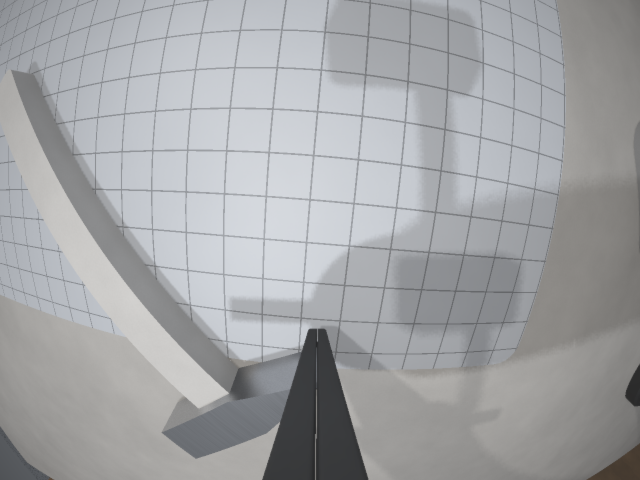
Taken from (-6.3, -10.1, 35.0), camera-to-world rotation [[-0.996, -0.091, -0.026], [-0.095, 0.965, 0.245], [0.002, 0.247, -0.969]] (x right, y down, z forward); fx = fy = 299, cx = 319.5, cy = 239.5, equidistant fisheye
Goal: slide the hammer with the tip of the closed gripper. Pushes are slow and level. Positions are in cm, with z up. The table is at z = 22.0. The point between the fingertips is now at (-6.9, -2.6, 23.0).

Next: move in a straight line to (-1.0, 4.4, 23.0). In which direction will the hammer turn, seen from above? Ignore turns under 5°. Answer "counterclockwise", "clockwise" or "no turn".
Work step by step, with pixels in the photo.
The push goes from (317, 333) to (209, 415).
In the photo, it goes mostly left.
The center of mass is at (210, 392). Projected to the push's height, it's at (212, 388).
The push's line passes below the center of mass.
Pushing left, below the center of mass, turns it clockwise.
Answer: clockwise

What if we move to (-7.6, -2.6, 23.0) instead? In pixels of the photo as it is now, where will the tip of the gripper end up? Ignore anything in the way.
(332, 336)

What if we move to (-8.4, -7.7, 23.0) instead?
(364, 231)
